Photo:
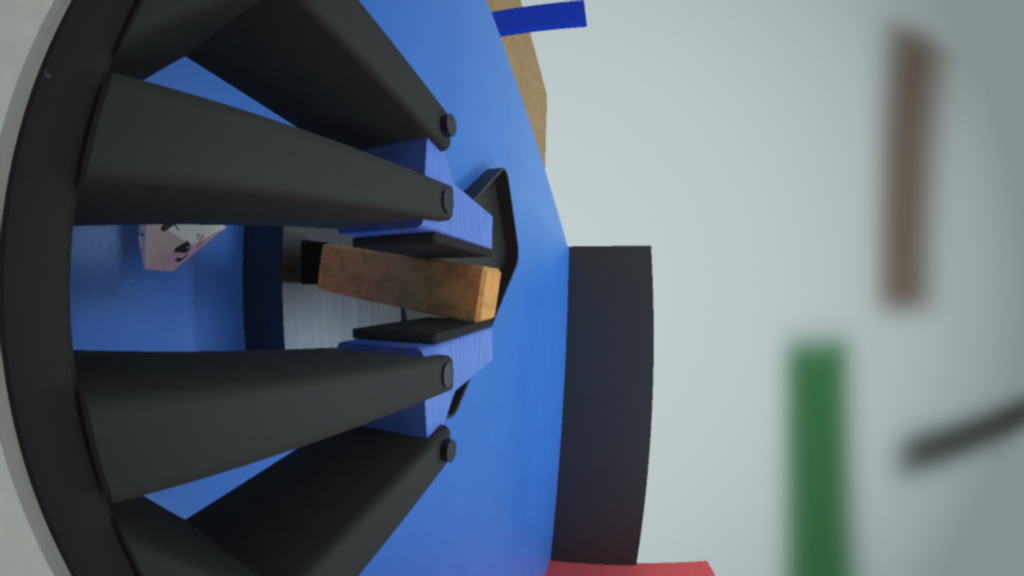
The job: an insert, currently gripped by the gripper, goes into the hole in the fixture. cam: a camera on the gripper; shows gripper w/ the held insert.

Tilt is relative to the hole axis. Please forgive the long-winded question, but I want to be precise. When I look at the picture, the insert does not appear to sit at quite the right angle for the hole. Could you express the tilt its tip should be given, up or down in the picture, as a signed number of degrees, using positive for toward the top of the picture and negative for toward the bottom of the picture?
-9°
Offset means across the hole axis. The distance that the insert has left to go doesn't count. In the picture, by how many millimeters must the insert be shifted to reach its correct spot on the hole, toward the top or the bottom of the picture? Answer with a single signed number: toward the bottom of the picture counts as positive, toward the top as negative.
-2 mm
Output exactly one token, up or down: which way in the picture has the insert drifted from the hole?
down
